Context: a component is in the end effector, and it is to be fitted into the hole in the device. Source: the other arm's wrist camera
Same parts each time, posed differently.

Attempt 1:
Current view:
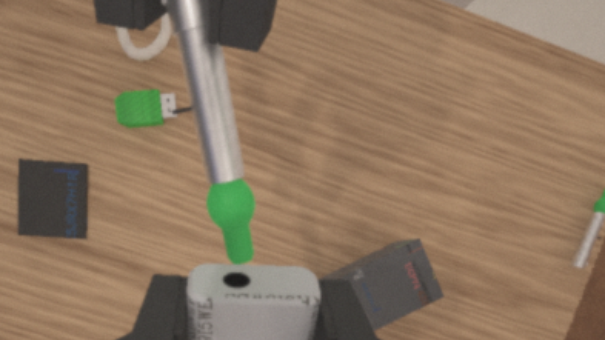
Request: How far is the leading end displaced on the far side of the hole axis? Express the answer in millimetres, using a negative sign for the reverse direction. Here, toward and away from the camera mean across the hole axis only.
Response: 1.1
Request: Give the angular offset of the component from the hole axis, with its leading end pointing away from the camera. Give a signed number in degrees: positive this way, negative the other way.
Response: -15

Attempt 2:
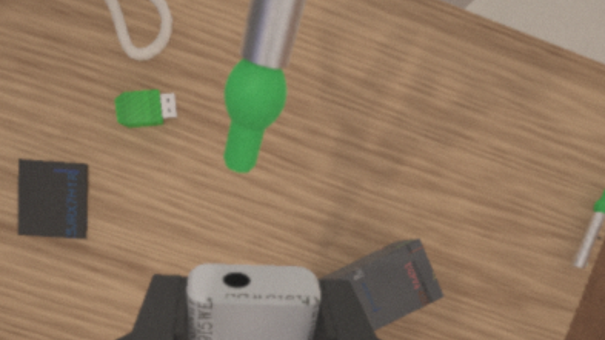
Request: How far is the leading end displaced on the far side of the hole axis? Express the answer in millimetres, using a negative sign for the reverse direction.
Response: -5.6
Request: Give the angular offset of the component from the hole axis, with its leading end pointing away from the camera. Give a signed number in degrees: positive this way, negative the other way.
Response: 0

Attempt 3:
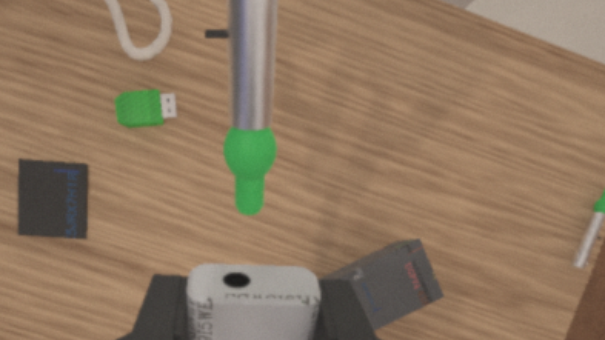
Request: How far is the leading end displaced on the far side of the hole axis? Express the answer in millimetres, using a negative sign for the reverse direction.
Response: 2.5
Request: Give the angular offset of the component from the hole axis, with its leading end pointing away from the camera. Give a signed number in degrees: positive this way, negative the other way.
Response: 2

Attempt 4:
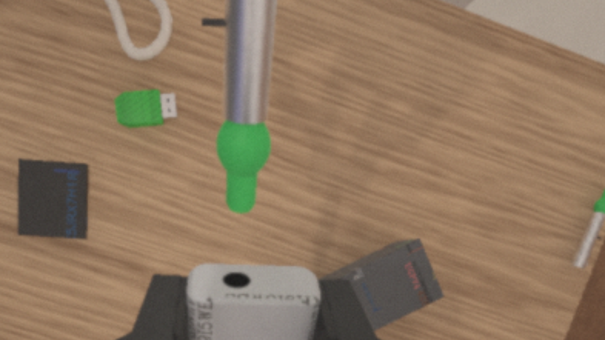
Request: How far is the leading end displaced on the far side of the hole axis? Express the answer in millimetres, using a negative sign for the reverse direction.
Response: 0.0
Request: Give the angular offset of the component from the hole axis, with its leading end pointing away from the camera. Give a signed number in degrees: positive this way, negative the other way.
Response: 0

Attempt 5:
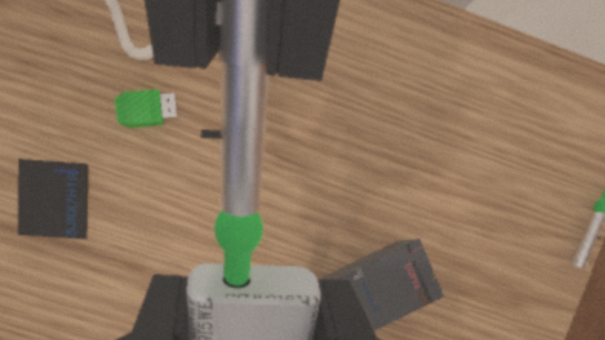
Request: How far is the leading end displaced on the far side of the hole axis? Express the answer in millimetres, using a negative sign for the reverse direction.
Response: 0.1
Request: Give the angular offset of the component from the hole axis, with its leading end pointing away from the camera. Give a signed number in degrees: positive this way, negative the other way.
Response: 0

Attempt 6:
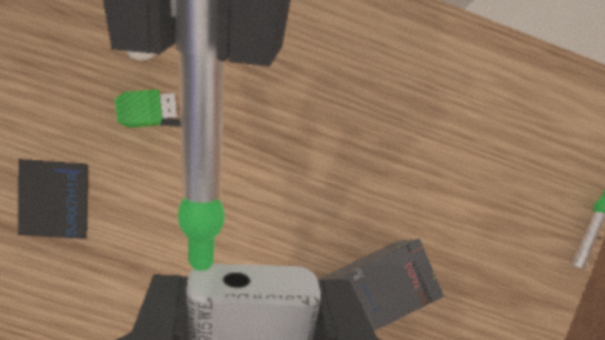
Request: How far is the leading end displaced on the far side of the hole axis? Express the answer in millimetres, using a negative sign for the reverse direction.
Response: 5.4
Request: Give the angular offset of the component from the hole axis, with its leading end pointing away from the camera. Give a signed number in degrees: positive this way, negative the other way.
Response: 0

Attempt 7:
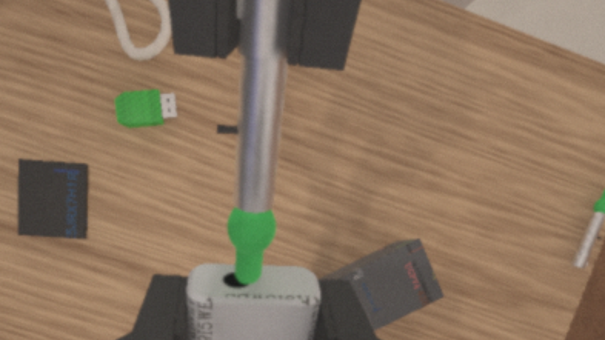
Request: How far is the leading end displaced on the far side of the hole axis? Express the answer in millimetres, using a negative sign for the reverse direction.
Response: -0.6
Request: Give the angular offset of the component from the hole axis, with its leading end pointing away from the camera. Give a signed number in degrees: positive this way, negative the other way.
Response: -1

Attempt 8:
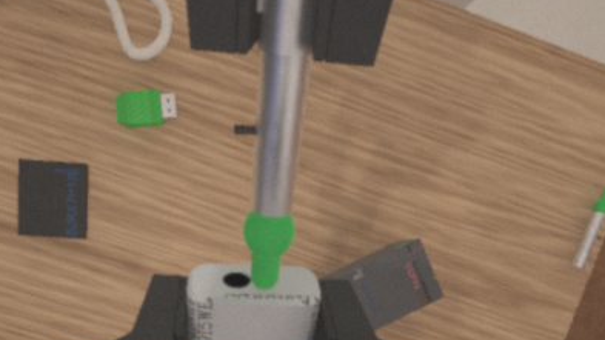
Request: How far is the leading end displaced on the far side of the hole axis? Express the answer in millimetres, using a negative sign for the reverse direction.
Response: -4.8
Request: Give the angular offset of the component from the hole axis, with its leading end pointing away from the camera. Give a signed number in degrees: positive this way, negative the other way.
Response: 0
